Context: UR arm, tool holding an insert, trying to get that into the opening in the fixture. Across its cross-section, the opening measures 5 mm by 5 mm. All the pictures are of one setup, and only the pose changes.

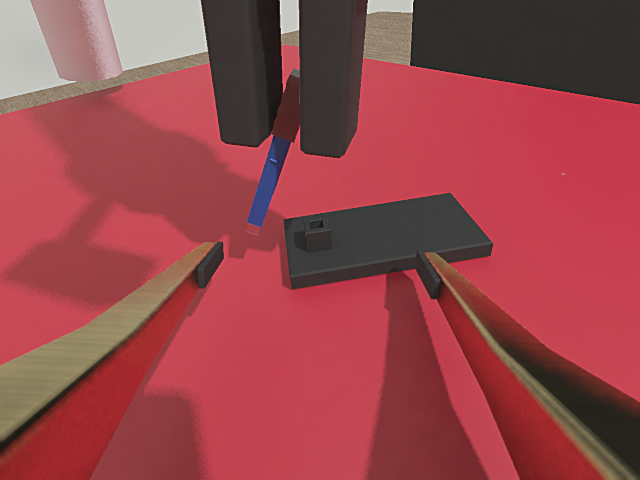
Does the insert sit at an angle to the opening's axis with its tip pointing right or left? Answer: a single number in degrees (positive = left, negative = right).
26
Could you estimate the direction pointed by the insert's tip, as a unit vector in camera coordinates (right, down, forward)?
[-0.35, 0.76, 0.55]
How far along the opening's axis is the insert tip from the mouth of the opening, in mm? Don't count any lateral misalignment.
1.7 mm

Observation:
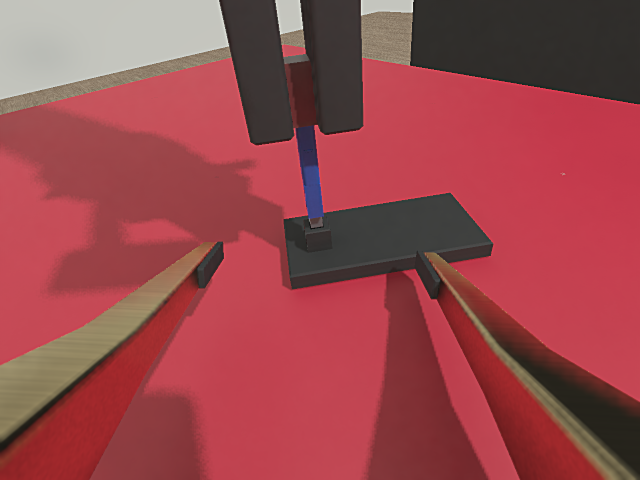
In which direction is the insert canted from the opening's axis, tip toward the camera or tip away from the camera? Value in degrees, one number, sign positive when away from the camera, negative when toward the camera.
0
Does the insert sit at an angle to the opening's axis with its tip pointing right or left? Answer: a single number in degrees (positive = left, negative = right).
0
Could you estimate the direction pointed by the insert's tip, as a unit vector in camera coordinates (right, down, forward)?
[0.10, 0.79, 0.61]
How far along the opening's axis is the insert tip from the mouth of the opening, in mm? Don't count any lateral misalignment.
0.2 mm
